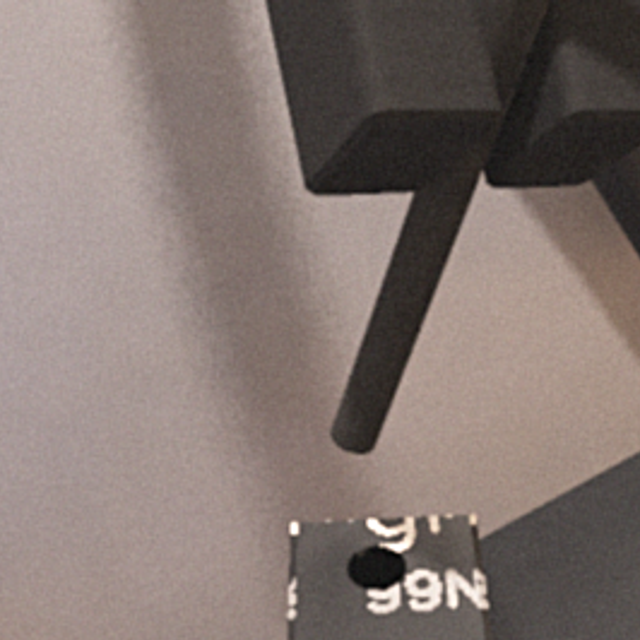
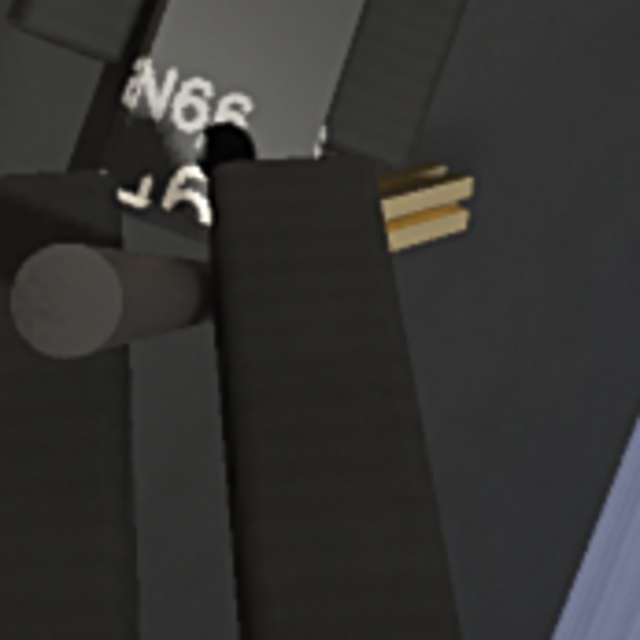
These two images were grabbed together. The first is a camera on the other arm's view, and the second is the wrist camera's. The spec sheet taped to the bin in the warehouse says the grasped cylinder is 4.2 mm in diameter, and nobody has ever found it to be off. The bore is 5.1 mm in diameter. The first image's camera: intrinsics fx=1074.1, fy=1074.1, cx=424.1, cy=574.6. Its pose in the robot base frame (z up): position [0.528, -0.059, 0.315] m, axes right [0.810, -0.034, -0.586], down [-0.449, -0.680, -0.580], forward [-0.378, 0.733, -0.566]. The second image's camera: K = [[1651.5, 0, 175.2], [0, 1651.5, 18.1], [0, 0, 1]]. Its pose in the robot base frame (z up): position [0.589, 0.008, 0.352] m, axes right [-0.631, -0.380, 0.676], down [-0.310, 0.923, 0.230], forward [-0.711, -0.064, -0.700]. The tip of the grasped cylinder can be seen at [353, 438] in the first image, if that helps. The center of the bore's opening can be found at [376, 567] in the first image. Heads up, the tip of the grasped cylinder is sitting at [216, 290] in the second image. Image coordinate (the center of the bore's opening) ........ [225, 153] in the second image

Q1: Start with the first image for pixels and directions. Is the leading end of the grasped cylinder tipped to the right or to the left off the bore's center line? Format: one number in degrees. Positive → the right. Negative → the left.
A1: -20
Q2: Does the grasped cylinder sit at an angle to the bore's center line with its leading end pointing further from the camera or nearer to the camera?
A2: nearer
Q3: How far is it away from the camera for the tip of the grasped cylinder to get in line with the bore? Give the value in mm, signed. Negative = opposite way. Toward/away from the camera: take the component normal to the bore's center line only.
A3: -11
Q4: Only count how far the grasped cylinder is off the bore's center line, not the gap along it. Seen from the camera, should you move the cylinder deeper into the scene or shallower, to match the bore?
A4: Shallower
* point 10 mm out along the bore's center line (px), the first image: [371, 484]
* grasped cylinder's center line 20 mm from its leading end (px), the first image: [427, 237]
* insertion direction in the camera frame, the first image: [0.01, 0.64, 0.77]
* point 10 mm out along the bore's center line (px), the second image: [261, 150]
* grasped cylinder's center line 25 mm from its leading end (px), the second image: [181, 293]
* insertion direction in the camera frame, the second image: [-0.23, 0.11, 0.97]
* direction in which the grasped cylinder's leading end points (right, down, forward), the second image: [0.11, 0.16, 0.98]
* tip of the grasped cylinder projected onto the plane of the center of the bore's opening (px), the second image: [199, 287]
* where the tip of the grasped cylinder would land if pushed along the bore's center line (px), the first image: [356, 480]
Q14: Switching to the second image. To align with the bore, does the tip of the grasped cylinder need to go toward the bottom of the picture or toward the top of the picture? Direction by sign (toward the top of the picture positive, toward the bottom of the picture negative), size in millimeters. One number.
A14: +10
